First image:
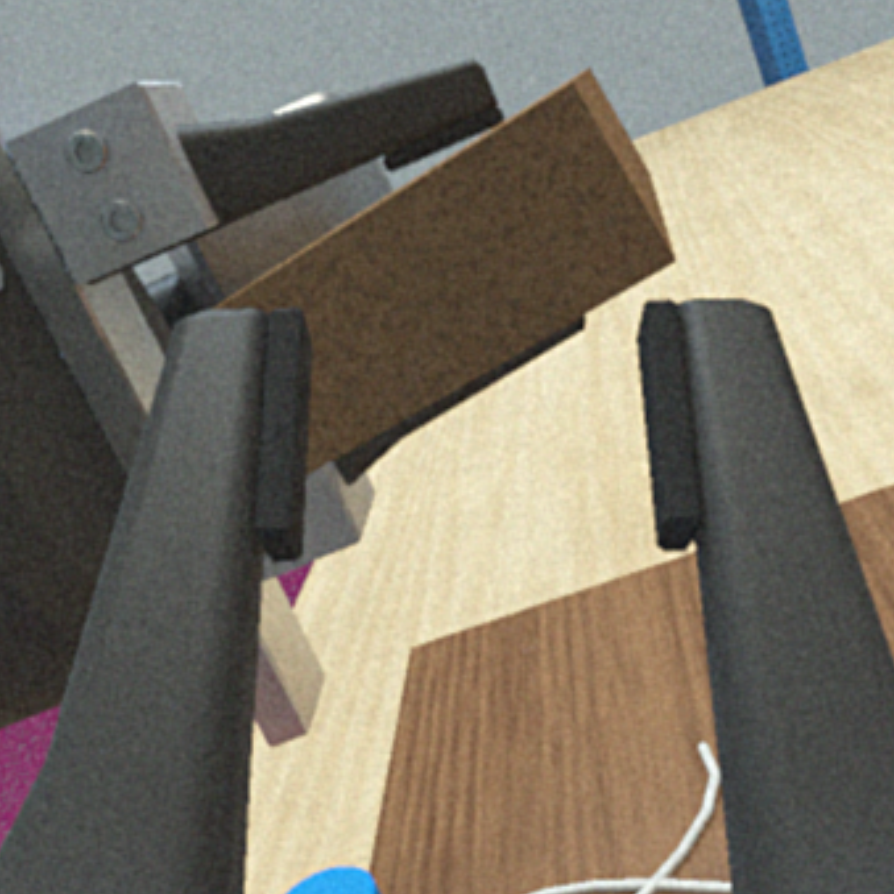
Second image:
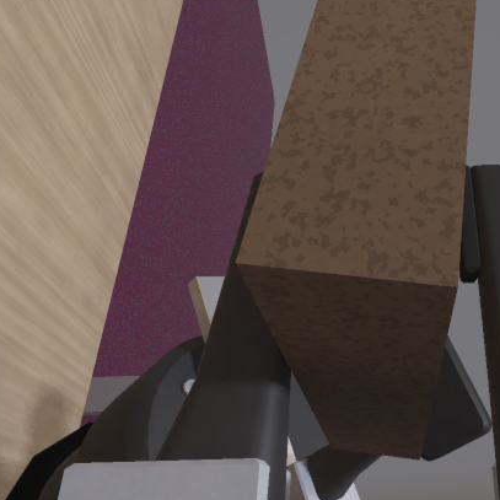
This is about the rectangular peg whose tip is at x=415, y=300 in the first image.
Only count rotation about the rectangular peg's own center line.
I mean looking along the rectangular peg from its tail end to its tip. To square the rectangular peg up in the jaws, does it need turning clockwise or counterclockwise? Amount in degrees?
9 deg counterclockwise

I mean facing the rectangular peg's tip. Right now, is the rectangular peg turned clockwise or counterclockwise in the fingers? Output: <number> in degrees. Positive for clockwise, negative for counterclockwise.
-9

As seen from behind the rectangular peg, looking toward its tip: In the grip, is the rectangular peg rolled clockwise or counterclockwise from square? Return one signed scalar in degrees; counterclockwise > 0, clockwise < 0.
-9
